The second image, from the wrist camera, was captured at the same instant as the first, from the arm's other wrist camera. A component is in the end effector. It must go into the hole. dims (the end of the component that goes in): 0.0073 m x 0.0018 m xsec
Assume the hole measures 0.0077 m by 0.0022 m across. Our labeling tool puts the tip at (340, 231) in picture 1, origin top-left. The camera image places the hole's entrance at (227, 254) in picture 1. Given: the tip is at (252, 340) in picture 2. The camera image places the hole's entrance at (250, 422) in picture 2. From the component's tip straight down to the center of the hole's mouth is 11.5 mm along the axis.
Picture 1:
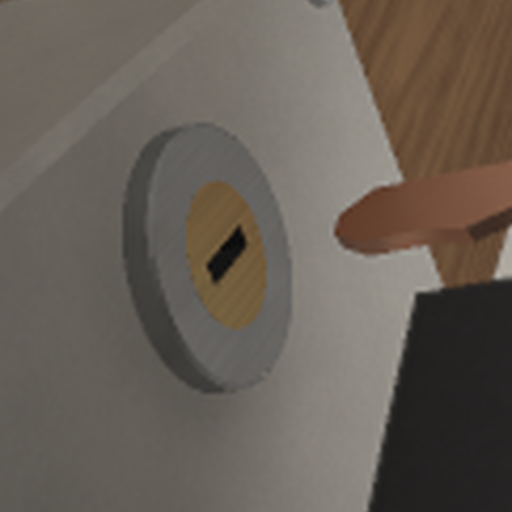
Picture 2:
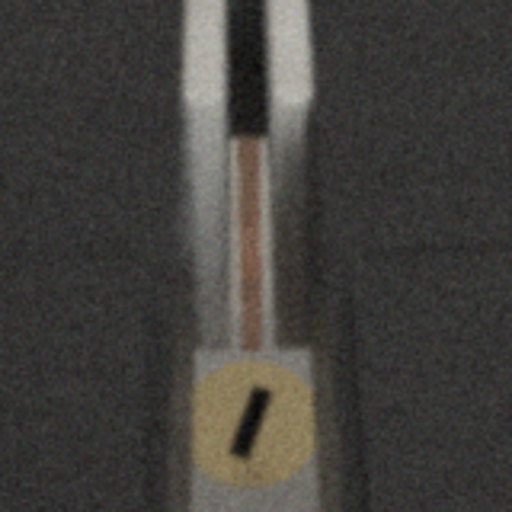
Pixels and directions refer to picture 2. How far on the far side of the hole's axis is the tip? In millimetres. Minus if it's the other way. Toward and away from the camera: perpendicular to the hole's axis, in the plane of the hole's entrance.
+1
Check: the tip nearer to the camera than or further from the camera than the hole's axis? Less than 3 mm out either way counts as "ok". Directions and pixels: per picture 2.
ok
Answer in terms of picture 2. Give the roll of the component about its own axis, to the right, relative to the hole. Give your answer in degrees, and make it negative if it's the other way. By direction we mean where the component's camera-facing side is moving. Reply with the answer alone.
+19
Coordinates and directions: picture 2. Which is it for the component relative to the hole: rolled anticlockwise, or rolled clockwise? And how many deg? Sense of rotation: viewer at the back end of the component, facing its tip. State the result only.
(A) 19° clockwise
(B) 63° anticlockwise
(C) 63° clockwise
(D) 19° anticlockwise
D
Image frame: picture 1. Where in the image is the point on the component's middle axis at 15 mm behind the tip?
(497, 201)
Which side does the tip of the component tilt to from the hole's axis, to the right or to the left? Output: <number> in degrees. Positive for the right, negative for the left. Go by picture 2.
0
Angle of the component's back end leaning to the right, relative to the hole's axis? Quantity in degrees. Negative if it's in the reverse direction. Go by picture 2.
0
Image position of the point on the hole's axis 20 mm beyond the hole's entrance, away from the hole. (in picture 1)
(426, 217)
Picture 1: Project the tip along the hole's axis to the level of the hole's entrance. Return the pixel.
(229, 252)
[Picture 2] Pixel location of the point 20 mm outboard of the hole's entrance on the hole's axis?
(248, 284)
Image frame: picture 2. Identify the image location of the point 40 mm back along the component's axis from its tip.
(246, 9)
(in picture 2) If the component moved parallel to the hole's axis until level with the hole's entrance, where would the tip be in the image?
(253, 417)
